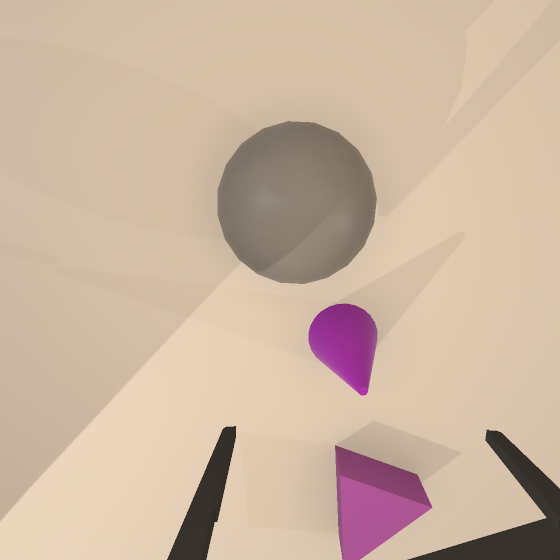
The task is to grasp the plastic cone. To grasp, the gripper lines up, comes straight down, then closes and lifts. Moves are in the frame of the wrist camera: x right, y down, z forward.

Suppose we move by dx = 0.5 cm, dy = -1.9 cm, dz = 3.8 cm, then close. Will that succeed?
Yes
